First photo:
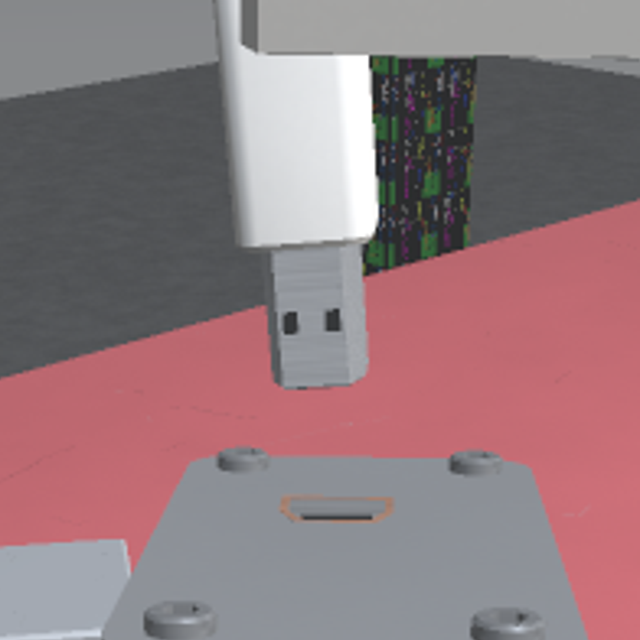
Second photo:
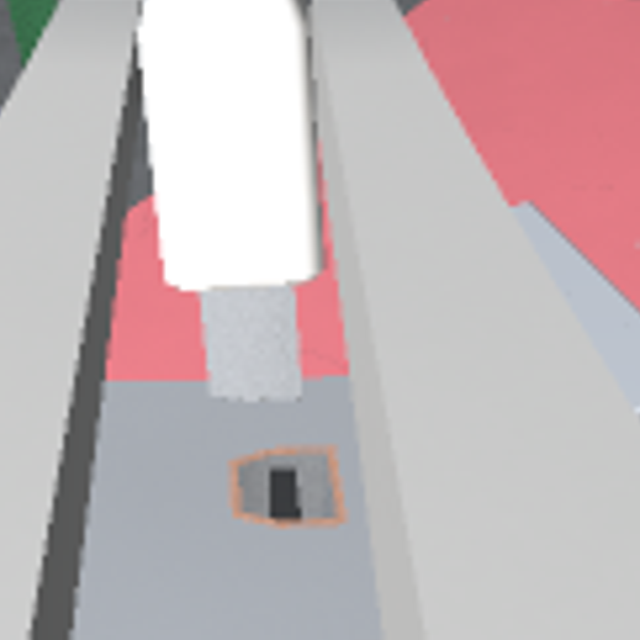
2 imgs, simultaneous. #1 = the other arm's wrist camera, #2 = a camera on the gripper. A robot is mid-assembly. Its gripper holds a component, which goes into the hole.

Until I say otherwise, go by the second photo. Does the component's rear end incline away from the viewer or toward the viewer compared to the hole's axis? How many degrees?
away, 5 degrees

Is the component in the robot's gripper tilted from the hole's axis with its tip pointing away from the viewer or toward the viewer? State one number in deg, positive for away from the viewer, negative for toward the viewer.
-5

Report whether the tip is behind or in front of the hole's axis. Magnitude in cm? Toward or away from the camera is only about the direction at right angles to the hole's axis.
behind, 0.13 cm

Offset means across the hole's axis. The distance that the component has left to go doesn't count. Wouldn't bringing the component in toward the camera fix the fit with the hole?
Yes

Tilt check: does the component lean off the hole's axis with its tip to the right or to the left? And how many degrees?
right, 5 degrees

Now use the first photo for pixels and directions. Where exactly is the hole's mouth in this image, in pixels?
[336, 509]

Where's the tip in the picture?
[319, 378]

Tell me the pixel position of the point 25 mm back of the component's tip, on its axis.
[296, 73]

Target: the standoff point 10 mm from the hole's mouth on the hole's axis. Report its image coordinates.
[338, 398]

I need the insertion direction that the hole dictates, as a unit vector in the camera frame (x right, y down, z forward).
[0.01, 0.94, 0.34]

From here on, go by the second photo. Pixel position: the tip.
[255, 375]

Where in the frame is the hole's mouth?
[285, 486]

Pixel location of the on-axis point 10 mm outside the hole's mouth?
[288, 405]

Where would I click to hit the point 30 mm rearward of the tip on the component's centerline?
[226, 45]

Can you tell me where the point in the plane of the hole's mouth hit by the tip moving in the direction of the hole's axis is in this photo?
[253, 476]

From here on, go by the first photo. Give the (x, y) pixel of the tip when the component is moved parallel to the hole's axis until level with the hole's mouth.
[318, 516]

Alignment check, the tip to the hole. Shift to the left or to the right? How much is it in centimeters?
right, 0.16 cm

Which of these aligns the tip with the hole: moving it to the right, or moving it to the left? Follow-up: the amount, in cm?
right, 0.16 cm
